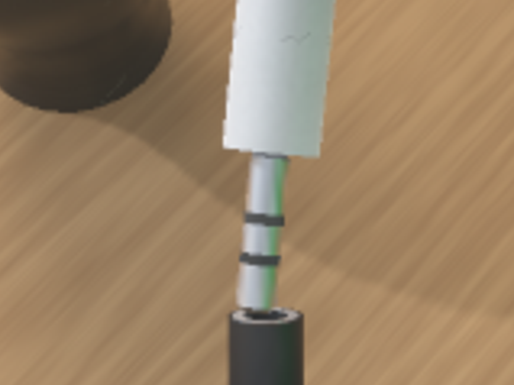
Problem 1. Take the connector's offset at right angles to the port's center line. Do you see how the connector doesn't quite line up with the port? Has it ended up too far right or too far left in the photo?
It's ended up too far left.

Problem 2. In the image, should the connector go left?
No

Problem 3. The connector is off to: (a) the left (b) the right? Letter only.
a

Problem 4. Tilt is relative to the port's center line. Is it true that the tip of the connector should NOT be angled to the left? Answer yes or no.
yes

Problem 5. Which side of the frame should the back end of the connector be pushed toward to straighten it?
Left

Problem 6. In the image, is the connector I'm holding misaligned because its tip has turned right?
No

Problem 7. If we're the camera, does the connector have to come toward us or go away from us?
away from us

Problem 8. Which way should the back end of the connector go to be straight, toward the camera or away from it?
Toward the camera, by 5°.

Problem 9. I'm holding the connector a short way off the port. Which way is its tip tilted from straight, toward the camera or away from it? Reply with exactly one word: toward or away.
toward

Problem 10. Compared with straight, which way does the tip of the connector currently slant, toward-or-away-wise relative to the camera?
Toward the camera
